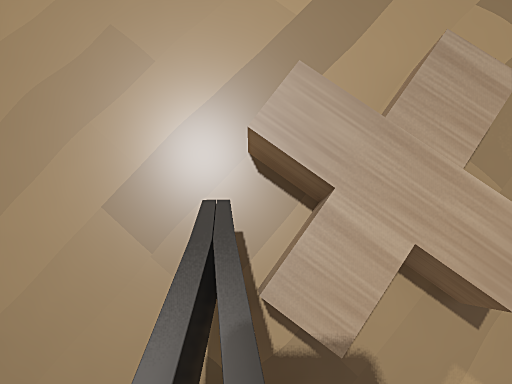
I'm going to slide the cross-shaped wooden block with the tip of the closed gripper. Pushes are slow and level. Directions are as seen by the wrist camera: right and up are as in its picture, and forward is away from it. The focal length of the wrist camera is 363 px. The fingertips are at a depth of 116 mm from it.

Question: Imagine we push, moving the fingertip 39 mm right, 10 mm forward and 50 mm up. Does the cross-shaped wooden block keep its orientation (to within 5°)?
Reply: No.

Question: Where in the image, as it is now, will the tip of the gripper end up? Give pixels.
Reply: [333, 83]

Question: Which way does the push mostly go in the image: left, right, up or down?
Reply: up

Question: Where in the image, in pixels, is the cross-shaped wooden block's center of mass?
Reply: [383, 187]

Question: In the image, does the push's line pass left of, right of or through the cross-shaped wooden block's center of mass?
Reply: Left of it
